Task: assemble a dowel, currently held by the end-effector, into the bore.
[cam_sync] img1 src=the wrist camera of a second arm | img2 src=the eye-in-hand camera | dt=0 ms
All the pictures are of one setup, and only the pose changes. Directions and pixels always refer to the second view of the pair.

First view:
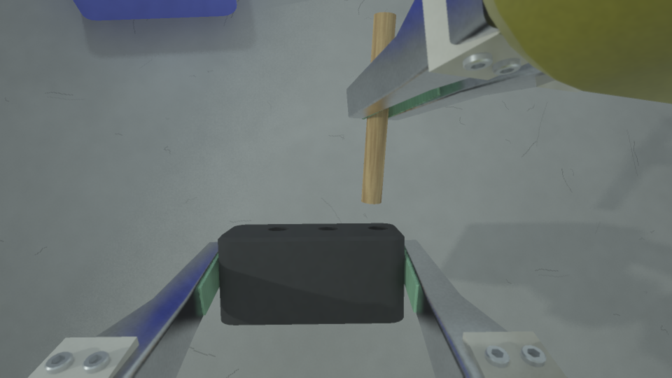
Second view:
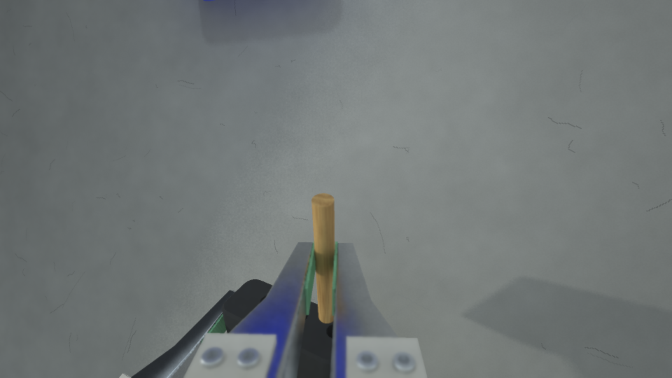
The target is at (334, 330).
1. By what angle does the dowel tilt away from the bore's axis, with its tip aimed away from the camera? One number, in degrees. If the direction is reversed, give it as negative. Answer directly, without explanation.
7

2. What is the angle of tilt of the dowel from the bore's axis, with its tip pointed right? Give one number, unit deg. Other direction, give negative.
0

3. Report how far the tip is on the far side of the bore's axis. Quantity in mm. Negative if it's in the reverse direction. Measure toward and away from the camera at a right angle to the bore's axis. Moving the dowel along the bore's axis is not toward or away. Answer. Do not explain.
-0.2

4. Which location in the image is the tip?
(327, 315)

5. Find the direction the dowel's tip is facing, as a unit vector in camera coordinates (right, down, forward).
[0.01, 0.81, 0.59]

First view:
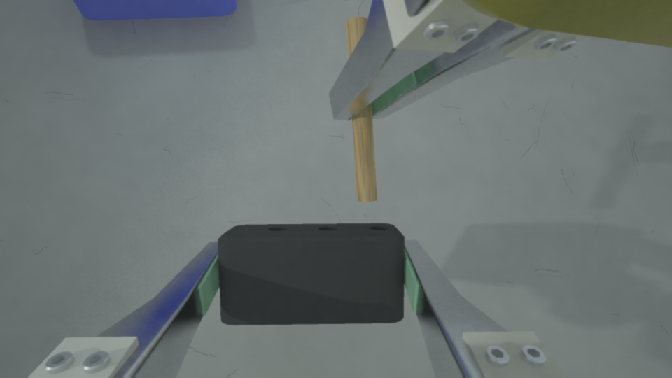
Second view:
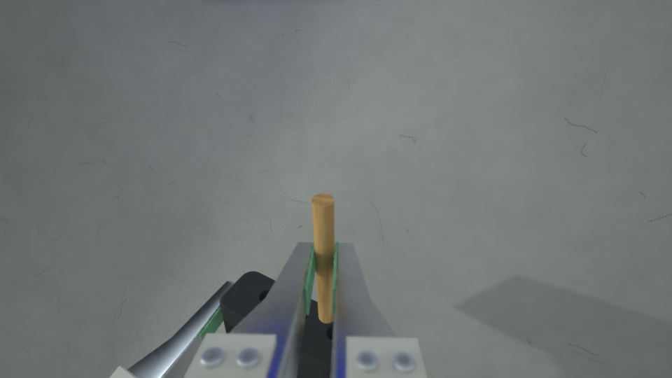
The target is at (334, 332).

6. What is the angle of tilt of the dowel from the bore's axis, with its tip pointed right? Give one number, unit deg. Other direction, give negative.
4

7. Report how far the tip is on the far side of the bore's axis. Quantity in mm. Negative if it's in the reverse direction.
1.1

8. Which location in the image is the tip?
(327, 315)

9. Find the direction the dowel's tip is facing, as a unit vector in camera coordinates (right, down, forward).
[0.01, 0.81, 0.59]

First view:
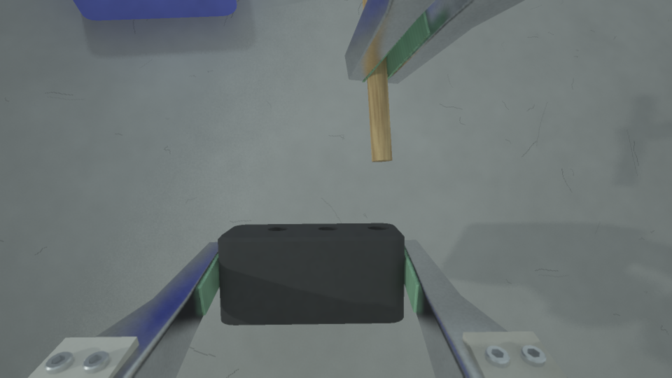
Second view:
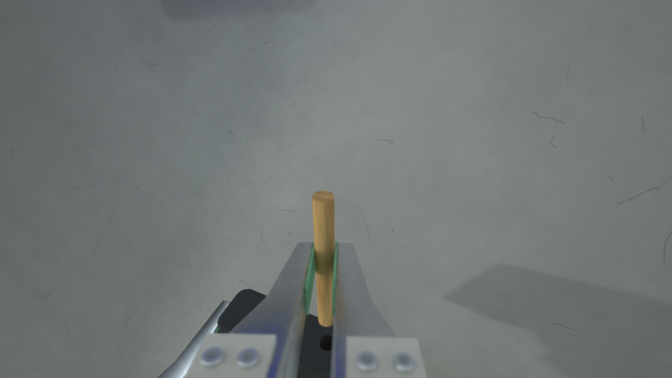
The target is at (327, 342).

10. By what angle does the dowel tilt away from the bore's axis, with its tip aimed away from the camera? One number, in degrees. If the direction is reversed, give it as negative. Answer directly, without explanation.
-6

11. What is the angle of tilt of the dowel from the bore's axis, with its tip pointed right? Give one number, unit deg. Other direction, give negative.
0

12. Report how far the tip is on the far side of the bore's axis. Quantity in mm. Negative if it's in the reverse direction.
-2.5

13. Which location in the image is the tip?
(326, 319)

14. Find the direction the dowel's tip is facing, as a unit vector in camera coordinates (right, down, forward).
[0.01, 0.84, 0.55]

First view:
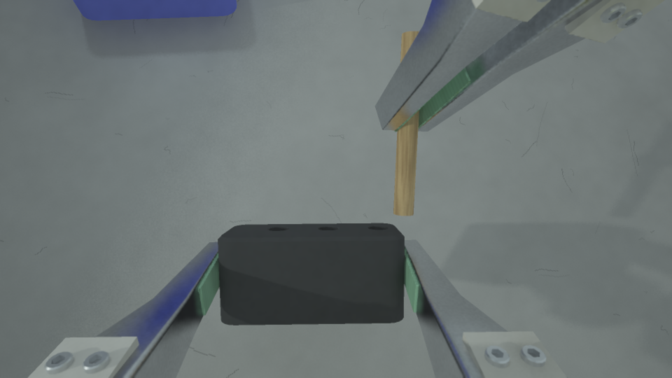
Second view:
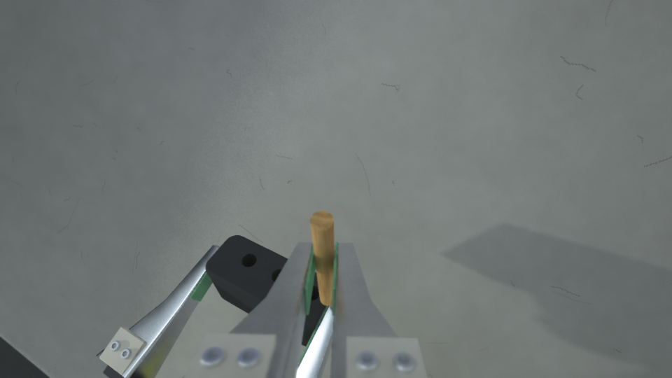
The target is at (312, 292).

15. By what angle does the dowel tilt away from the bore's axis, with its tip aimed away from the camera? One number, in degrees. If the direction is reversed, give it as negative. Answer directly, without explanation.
4

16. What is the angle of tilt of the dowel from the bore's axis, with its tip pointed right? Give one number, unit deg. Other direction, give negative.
0

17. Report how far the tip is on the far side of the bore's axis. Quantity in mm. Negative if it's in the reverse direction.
-6.5

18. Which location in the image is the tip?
(328, 297)

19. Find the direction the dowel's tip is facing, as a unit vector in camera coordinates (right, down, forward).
[0.01, 0.62, 0.78]

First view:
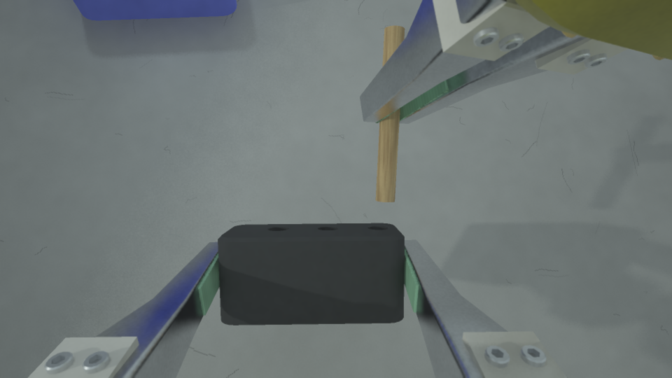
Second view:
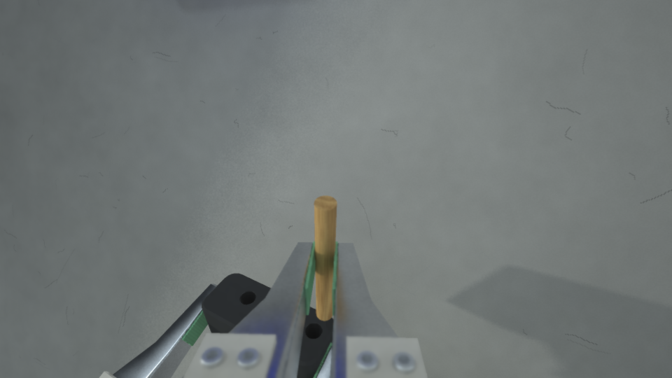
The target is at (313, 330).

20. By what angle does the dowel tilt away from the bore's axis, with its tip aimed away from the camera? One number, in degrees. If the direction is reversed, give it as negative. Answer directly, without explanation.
3

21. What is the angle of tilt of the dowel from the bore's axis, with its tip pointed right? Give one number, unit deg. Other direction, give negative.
-2

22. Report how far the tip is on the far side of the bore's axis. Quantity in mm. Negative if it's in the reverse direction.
2.1

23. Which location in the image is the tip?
(324, 313)

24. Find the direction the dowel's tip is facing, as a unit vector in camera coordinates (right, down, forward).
[-0.02, 0.78, 0.62]
